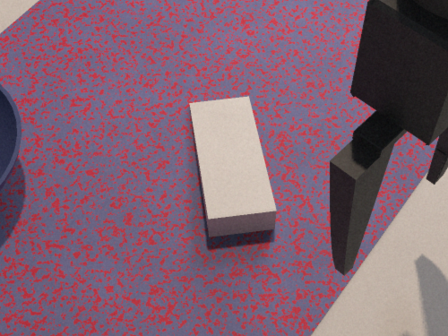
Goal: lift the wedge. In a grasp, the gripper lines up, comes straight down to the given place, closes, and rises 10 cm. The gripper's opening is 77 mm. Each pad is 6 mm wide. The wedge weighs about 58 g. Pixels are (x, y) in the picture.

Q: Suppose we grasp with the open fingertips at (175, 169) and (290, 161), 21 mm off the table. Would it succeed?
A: No
